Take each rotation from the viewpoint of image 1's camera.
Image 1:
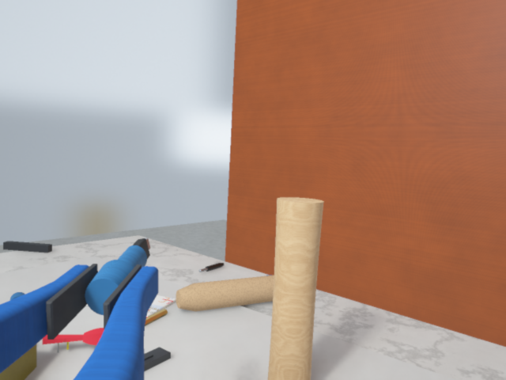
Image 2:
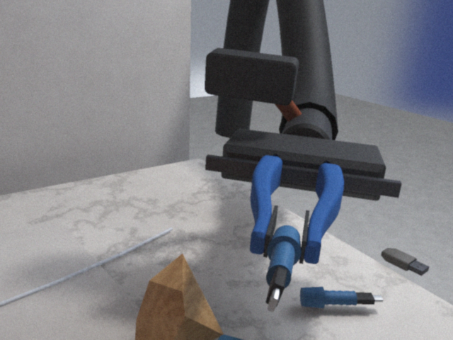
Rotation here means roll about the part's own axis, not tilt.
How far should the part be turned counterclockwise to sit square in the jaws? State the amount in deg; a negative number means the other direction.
-12.9
